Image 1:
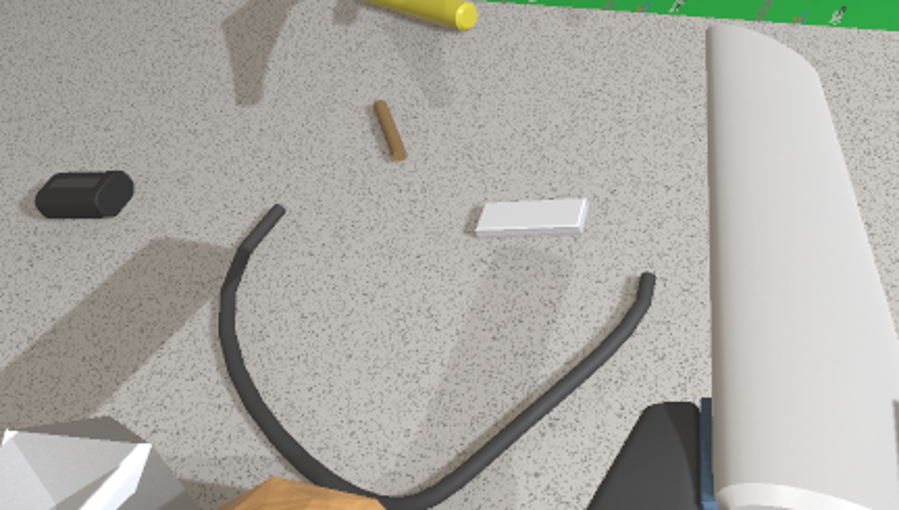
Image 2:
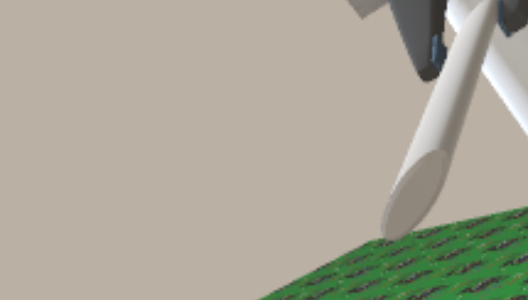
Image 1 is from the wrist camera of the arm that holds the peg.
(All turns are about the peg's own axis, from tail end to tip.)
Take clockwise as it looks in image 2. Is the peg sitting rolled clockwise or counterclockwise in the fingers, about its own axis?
Counterclockwise
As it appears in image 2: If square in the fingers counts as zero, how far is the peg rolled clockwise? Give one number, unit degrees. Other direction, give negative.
-28
